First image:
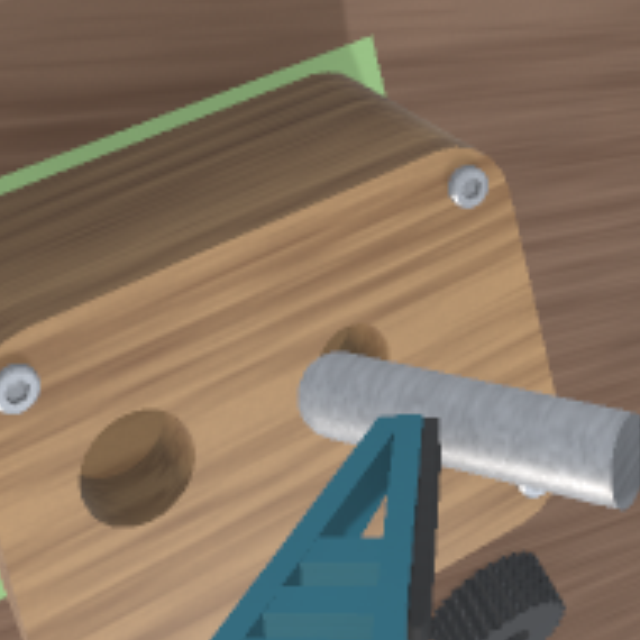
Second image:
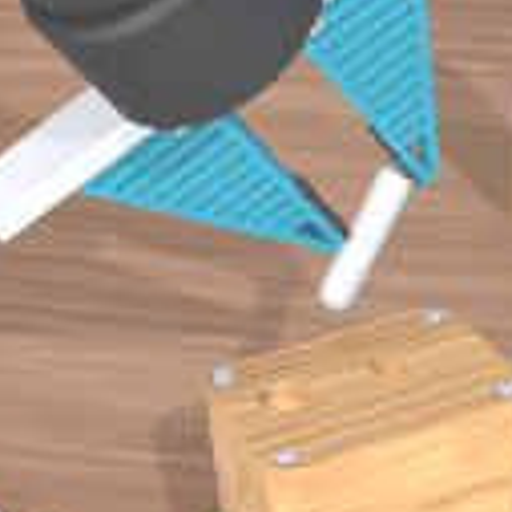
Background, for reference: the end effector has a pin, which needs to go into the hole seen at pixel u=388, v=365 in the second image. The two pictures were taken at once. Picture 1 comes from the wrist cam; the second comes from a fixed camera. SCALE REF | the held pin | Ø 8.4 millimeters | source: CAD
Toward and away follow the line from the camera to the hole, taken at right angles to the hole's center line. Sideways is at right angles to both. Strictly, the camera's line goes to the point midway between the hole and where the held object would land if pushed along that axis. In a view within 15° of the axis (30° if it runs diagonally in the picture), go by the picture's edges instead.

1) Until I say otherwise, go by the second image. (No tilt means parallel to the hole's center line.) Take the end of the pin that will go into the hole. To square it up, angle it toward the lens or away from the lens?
Away from the lens

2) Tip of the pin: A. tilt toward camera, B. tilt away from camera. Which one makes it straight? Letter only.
B

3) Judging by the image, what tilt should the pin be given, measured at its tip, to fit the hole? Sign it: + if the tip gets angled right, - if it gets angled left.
32°

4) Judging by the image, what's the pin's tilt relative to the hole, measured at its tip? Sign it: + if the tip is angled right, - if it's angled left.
-32°

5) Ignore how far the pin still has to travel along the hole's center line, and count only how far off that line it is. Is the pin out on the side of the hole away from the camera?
Yes

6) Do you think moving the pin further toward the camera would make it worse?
No

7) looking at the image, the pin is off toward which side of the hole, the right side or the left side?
the left side

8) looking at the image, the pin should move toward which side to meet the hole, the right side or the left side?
the right side
